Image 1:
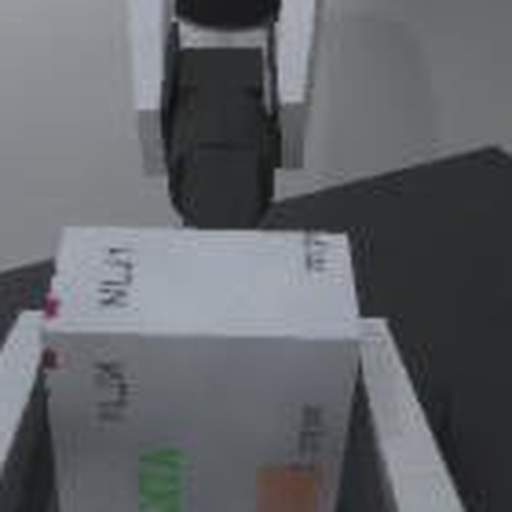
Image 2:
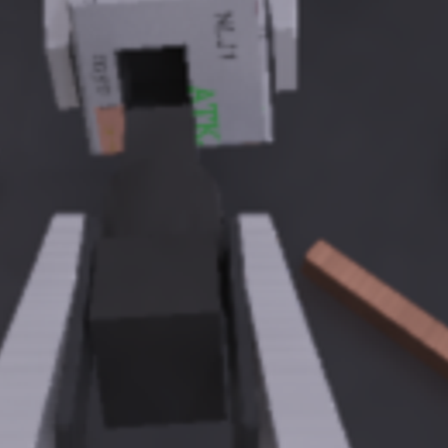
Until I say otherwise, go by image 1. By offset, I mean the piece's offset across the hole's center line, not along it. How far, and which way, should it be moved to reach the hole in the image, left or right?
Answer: 2 mm right
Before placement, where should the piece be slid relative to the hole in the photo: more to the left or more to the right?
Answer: It should be slid more to the right.
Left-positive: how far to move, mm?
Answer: -2 mm
